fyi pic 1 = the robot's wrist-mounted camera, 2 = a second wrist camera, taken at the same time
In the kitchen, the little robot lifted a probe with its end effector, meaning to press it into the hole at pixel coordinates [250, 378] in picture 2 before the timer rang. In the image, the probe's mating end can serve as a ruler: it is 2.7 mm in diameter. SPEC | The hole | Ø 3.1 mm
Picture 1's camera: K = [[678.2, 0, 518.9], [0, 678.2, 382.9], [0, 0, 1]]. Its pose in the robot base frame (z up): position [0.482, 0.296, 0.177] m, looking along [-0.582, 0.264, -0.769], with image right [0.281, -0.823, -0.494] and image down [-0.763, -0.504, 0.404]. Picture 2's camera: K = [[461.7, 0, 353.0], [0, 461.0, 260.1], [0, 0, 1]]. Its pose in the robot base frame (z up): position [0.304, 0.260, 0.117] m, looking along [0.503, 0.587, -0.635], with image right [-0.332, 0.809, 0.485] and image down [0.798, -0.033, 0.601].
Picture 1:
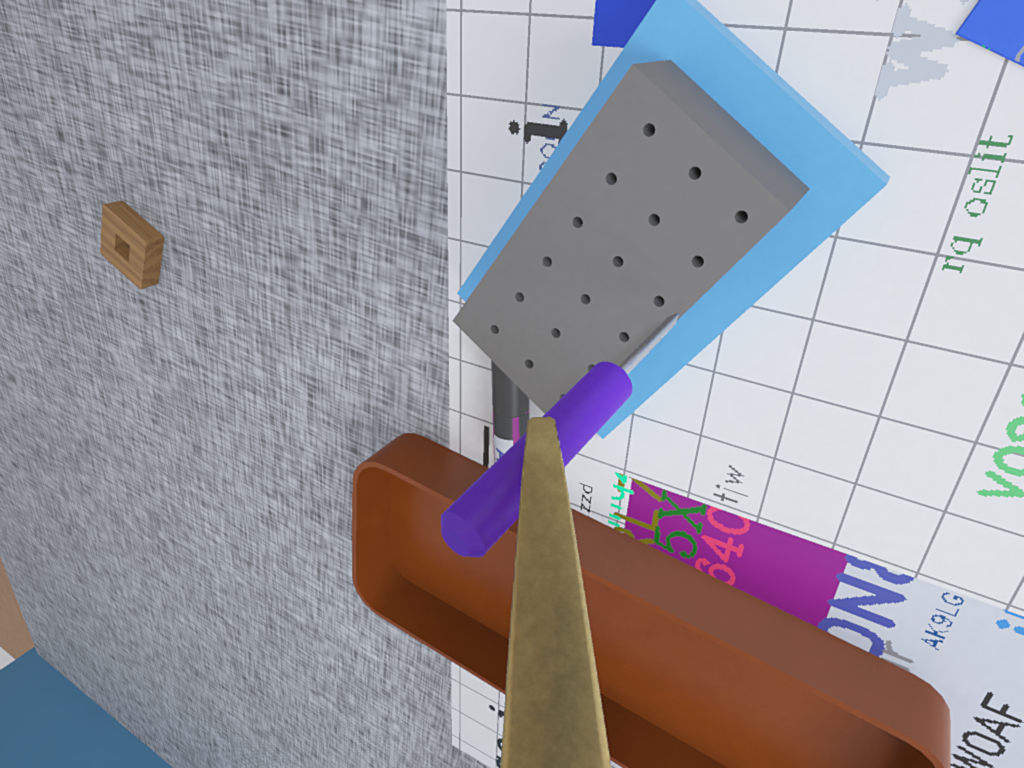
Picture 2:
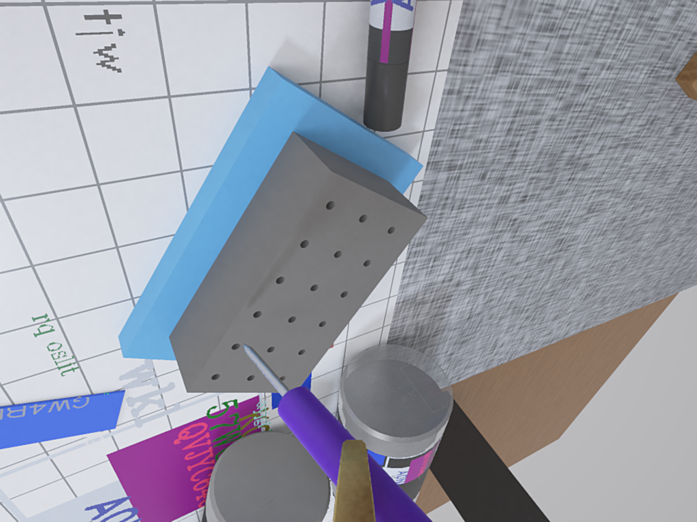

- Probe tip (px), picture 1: (678, 313)
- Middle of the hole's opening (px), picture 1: (694, 173)
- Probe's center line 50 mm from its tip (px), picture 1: (562, 432)
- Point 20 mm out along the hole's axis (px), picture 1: (667, 188)
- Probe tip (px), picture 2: (243, 344)
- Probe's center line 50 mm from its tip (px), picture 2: (335, 450)
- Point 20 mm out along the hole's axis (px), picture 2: (270, 421)
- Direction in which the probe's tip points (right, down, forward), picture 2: [-0.61, -0.39, 0.69]
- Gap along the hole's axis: 8.7 mm
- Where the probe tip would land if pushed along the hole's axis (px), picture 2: (234, 325)
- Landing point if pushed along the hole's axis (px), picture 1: (689, 302)

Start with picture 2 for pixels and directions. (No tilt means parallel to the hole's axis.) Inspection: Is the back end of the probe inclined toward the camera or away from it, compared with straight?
The back end is inclined 11° toward the camera.

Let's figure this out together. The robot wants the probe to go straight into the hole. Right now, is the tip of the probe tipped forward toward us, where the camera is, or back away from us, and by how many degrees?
Back away from us, 11 degrees.

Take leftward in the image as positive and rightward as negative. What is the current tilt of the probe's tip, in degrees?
10°

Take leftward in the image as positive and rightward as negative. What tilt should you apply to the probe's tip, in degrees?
-10°

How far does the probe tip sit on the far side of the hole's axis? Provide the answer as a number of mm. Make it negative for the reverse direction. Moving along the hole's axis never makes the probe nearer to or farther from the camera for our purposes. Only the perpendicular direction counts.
-31.7

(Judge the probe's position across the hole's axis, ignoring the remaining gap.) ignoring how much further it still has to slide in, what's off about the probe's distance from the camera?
it's too close

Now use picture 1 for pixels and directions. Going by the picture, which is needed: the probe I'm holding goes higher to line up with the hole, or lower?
higher
